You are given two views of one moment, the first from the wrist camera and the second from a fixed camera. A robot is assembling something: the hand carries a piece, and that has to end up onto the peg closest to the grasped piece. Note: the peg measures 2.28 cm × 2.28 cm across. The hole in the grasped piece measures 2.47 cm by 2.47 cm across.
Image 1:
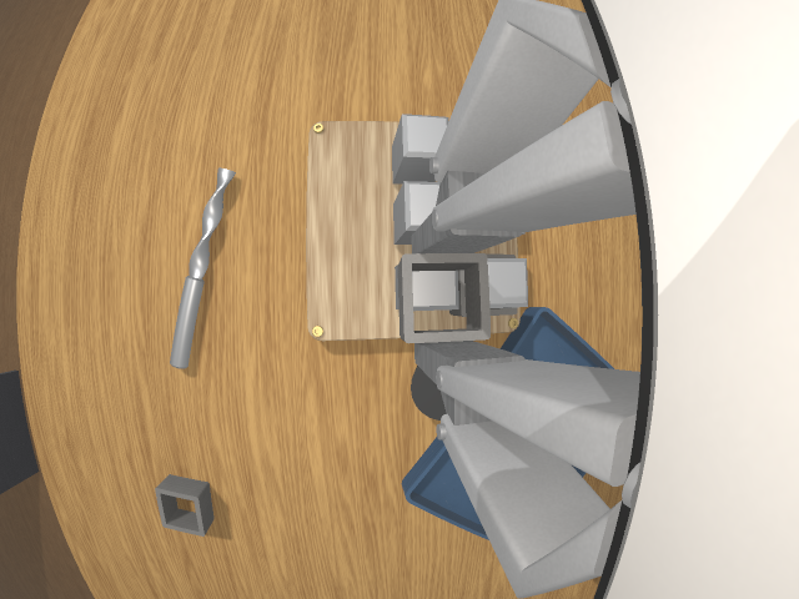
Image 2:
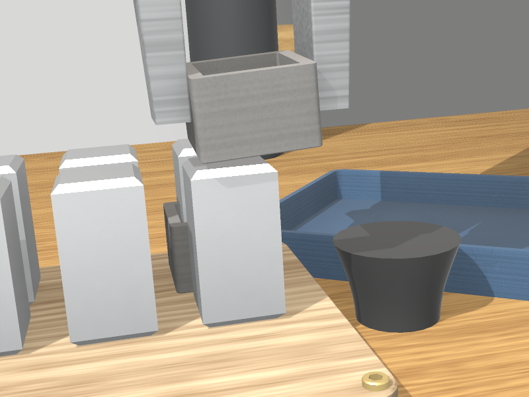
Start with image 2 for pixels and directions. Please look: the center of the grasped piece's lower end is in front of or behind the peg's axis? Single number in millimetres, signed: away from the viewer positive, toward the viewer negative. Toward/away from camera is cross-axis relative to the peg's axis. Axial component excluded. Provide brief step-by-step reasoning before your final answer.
Image 2: leading end at (251, 142), peg at (227, 160)
Image 1: leading end at (436, 300), peg at (434, 283)
Let g be the gap along the axis, d the offset away from image 2's camera, and s the offset to the right in image 2
s ≈ 7.0 mm
In image 2 it looks 4.5 mm out along the axis: 0.98 g + 0.19 d = 4.5
In image 1 it looks -0.3 mm out along the axis: 0.24 g + 0.92 d - 0.31 s = -0.3
Solving: g = 4.4 mm, d = 0.9 mm
Answer: 0.9
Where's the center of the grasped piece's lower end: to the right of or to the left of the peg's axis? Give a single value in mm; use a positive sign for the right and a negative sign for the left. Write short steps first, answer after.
Leading end at (251, 142), peg at (227, 160)
Gap along the axis ≈ 4.5 mm
Pushed straight on, it lands at (252, 158)
Its miss has a component of 25.6 px to the right
Scale that way ≈ 3.67 px/mm
Offset = 25.6 / 3.67 = 7.0 mm
Answer: 7.0
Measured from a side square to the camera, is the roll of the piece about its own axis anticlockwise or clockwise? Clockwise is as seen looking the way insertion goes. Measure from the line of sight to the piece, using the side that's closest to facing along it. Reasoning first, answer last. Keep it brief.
Across its leading end, its midline runs from (193, 150) to (308, 133)
Square to the camera, that would run from (193, 148) to (309, 135)
So it's rolled about 10° anticlockwise
Answer: Anticlockwise
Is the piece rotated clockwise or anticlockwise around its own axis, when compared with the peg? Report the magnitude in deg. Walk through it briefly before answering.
Across its leading end, its midline runs from (193, 150) to (308, 133)
Matched to the peg, that would run from (193, 150) to (308, 133)
So it's rolled about 0°
Answer: 0 deg
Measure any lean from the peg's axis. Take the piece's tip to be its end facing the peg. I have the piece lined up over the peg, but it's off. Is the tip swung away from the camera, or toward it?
Away from the camera.
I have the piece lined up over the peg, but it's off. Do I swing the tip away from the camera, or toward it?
Toward the camera.
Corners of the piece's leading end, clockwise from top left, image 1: (397, 263), (471, 262), (474, 336), (399, 340)
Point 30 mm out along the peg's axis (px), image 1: (454, 279)
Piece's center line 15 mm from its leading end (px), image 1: (443, 298)
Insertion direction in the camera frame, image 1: [-0.14, 0.00, 0.99]
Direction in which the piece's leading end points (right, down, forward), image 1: [-0.07, 0.05, 1.00]
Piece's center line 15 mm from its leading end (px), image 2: (245, 87)
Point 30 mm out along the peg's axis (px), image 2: (219, 48)
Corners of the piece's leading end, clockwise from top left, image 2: (187, 138), (294, 122), (324, 146), (201, 164)
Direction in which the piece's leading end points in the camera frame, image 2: [0.10, 0.95, 0.31]
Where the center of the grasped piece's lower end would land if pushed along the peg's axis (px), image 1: (434, 300)
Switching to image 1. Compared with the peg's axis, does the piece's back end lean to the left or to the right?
Left
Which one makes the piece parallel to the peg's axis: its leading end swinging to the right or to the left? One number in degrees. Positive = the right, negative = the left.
-4
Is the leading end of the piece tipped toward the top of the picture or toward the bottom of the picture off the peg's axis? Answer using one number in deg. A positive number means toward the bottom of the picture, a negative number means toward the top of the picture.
3
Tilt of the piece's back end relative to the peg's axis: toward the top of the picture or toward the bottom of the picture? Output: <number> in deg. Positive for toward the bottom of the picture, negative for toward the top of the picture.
-3
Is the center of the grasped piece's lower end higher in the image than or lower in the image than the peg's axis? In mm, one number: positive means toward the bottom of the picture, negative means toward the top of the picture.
7.0
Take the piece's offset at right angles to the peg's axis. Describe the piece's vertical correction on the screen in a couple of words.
Move it up
